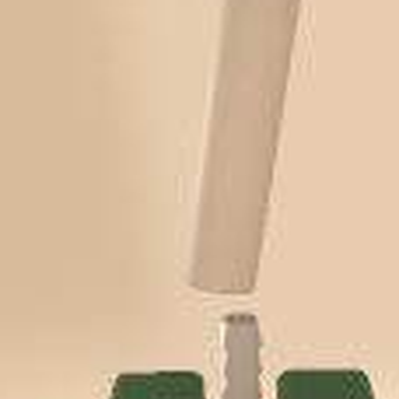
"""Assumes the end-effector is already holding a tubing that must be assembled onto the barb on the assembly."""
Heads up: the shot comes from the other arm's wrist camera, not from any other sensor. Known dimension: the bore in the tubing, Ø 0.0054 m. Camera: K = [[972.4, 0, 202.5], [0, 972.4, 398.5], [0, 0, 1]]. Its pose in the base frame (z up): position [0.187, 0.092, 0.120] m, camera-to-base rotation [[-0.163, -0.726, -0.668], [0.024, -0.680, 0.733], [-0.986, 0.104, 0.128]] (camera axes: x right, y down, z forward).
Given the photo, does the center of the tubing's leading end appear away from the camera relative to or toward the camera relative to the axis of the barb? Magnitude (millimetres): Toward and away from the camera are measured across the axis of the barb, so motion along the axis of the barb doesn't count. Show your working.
Leading end at [218, 285], barb at [240, 318]
Gap along the axis ≈ 3.7 mm
Pushed straight on, it lands at [219, 316]
Its miss has a component of 2.8 px away from the camera
Scale that way ≈ 3.13 px/mm
Offset = 2.8 / 3.13 = 0.9 mm
So: Away, 0.9 mm
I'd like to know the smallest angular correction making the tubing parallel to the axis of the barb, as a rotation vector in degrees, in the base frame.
[2, -9, -7]
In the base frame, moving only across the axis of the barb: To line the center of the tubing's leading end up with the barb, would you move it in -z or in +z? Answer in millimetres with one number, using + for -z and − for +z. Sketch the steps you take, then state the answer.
Move right ≈ 2.4 mm, along [-0.13, 0.01, -0.99]
Move away from the camera ≈ -0.9 mm, along [-0.29, 0.95, 0.05]
z: 2.4 × -0.99 + -0.9 × 0.05 = -2.4 mm
So: +2.4
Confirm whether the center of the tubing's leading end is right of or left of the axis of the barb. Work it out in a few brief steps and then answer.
Leading end at [218, 285], barb at [240, 318]
Gap along the axis ≈ 3.7 mm
Pushed straight on, it lands at [219, 316]
Its miss has a component of 20.9 px left
Scale that way ≈ 8.83 px/mm
Offset = 20.9 / 8.83 = 2.4 mm
So: Left
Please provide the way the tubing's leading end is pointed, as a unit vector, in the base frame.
[-0.87, -0.40, 0.27]
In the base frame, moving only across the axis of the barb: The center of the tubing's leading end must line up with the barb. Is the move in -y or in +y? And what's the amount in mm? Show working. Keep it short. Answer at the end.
Move right ≈ 2.4 mm, along [-0.13, 0.01, -0.99]
Move away from the camera ≈ -0.9 mm, along [-0.29, 0.95, 0.05]
y: 2.4 × 0.01 + -0.9 × 0.95 = -0.8 mm
So: -y, 0.8 mm
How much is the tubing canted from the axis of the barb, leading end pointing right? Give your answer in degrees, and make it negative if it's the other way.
-9
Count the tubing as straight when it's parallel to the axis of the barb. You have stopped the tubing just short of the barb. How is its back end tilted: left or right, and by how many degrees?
Right, 9°
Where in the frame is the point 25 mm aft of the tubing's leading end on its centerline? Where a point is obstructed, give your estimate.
[252, 50]
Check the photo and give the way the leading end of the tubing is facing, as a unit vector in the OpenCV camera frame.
[-0.14, 0.94, 0.32]
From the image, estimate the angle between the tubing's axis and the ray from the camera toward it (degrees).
78 deg
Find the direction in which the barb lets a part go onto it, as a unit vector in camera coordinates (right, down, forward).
[0.03, 0.90, 0.43]
